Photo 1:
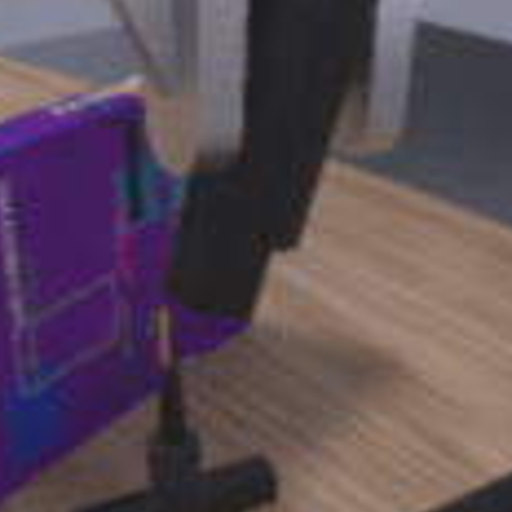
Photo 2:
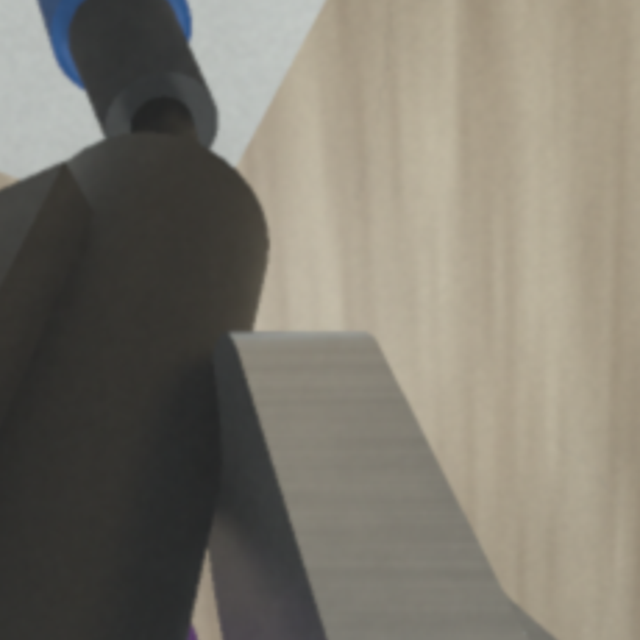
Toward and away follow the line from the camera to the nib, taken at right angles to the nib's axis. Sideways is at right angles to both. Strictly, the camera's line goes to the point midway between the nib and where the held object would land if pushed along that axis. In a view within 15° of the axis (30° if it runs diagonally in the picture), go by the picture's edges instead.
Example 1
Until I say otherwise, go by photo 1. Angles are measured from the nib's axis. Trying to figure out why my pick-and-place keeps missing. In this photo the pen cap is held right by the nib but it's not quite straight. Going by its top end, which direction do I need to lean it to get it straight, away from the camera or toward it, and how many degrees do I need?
Toward the camera, 8°
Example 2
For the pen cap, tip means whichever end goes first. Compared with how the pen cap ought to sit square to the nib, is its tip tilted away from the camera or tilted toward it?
Toward it
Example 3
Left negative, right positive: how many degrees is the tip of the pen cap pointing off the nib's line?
-16°
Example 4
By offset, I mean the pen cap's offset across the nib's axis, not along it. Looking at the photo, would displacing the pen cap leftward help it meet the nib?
Yes
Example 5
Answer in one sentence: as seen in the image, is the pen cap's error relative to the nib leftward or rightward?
Its error is rightward.
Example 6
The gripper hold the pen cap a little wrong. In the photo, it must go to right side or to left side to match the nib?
Left side
